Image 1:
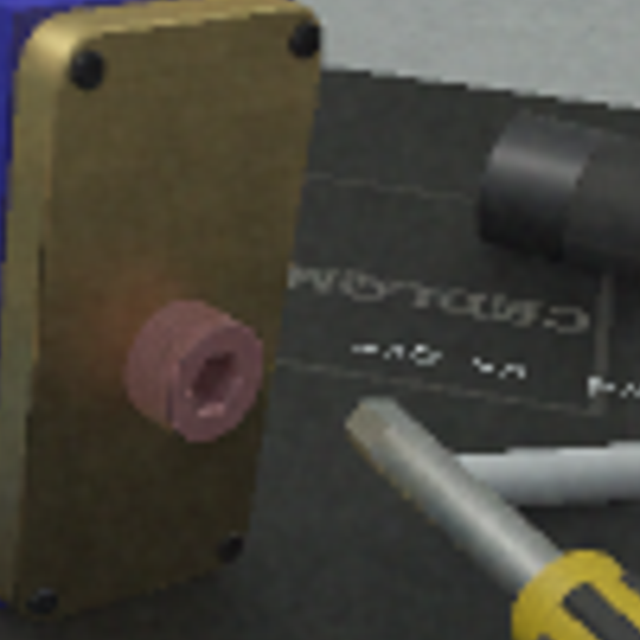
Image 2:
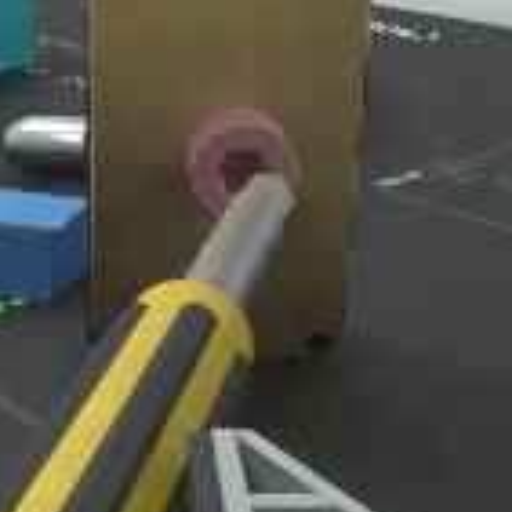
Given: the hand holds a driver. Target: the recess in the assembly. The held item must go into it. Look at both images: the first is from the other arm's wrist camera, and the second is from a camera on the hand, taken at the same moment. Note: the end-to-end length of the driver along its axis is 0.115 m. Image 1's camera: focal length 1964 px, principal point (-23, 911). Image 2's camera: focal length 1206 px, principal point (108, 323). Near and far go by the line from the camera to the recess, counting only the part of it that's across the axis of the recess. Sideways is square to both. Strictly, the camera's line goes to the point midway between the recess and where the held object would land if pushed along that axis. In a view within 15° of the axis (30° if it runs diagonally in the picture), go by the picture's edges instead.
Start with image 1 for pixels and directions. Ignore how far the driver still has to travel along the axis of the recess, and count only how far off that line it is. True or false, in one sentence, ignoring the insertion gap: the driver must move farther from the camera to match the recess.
True, it must move farther from the camera.
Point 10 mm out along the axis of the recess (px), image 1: (256, 407)
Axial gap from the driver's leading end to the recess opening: 35 mm
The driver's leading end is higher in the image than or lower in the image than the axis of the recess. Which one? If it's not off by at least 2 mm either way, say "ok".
Higher
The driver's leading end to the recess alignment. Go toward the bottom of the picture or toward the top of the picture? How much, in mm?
Down, 6 mm
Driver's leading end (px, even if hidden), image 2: (267, 196)
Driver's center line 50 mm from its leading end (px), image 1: (537, 578)
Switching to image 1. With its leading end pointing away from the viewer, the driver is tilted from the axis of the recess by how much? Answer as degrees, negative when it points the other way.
+14.3
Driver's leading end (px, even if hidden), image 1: (369, 422)
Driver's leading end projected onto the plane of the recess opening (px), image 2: (245, 136)
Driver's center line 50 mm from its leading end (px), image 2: (201, 317)
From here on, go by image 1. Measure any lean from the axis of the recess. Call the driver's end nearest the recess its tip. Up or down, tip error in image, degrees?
Up 8.1°
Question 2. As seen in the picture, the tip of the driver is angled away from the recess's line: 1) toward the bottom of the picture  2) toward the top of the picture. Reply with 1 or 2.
2
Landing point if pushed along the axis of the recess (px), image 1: (223, 340)
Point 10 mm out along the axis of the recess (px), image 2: (249, 192)
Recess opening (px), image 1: (217, 384)
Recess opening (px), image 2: (243, 175)
